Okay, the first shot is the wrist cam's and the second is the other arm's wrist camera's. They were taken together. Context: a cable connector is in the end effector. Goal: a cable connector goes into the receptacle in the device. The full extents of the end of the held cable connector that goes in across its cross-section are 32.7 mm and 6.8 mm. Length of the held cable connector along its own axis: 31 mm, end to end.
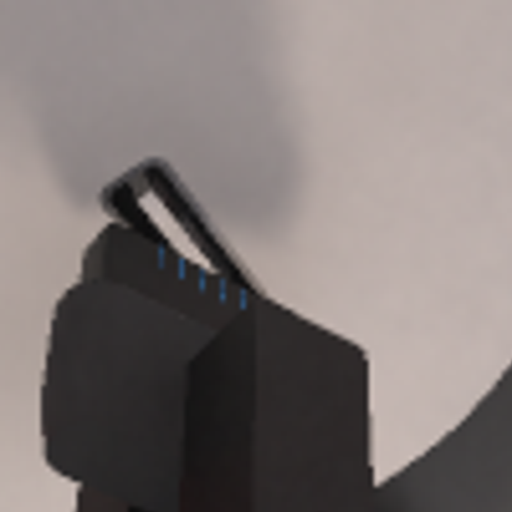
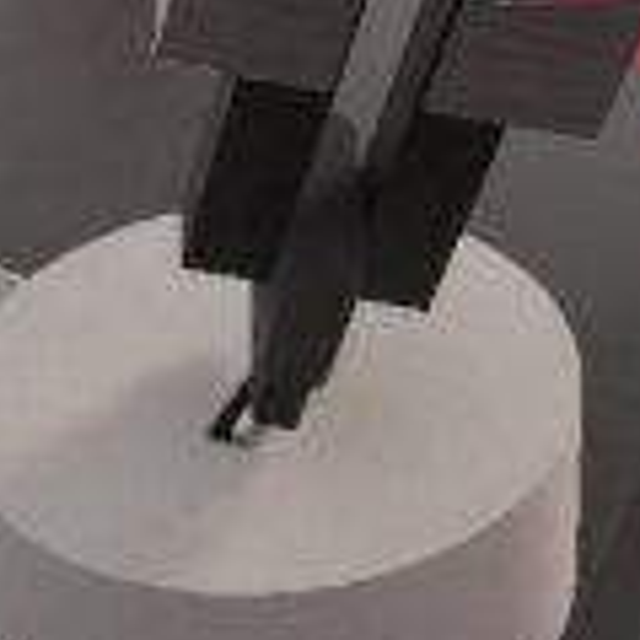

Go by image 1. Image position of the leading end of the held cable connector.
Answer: (217, 298)
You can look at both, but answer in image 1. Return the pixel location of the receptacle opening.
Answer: (206, 274)
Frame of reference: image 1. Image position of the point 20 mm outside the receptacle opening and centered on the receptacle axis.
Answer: (250, 370)
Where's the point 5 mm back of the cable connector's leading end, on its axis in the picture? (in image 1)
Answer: (216, 328)
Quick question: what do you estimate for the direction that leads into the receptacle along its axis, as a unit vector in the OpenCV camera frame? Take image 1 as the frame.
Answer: [-0.29, -0.62, 0.73]
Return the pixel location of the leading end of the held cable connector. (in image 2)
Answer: (272, 346)
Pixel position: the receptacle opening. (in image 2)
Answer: (274, 375)
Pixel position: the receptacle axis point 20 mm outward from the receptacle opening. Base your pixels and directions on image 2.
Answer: (265, 264)
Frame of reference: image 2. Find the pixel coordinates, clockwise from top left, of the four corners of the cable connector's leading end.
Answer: (249, 266), (293, 274), (297, 432), (250, 424)
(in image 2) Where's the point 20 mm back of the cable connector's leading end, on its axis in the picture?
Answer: (307, 248)
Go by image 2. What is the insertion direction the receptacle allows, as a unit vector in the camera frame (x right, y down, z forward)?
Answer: [0.11, 0.80, 0.60]
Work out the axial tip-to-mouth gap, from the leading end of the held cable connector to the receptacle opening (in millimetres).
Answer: 5.4
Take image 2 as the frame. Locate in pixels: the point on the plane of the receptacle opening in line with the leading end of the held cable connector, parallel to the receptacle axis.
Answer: (274, 375)
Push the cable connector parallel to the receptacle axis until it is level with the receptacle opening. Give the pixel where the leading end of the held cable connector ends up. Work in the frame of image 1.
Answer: (206, 274)
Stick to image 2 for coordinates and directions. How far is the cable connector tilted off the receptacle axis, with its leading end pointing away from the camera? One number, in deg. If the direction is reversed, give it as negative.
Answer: +8.5
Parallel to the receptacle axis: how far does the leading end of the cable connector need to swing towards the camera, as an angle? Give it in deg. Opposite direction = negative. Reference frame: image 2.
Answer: +8.5
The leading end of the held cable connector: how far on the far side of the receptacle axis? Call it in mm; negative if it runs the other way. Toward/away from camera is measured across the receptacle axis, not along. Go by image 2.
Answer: 0.0
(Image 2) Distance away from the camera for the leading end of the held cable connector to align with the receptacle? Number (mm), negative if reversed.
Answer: 0.0
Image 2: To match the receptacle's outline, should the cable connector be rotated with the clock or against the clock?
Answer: with
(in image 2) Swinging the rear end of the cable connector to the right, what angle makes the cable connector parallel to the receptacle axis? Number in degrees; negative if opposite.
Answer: -17.4
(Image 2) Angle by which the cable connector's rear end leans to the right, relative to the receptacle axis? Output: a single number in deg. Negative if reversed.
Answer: +17.4
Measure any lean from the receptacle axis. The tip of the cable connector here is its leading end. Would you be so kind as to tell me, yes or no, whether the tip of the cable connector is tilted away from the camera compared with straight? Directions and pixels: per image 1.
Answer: No
